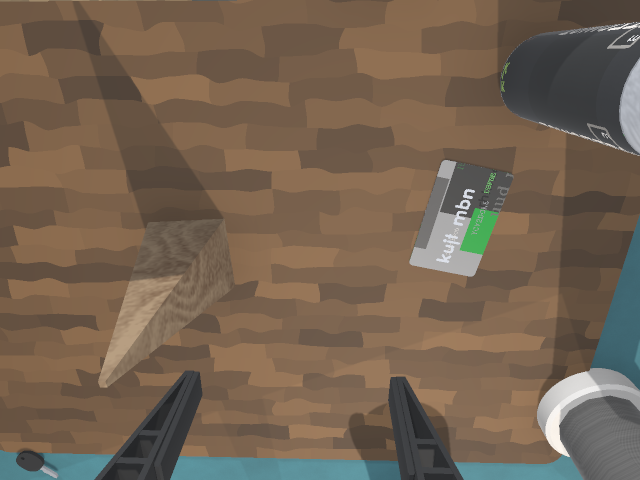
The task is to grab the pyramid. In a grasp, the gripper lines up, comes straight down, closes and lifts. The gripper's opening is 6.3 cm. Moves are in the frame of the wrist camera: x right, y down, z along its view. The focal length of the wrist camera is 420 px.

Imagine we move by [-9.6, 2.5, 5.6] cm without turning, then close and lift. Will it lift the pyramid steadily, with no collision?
No

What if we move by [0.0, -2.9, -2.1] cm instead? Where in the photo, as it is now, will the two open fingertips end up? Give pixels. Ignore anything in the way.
[180, 305] and [401, 311]

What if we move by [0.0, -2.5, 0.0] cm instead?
[201, 307] and [389, 312]

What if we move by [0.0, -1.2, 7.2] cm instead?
[241, 310] and [365, 313]

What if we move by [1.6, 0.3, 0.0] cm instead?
[248, 391] and [436, 397]

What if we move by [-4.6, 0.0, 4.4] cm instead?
[125, 349] and [267, 353]

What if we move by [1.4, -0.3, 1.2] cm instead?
[248, 362] and [421, 367]

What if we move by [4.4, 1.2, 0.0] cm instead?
[332, 417] and [521, 423]
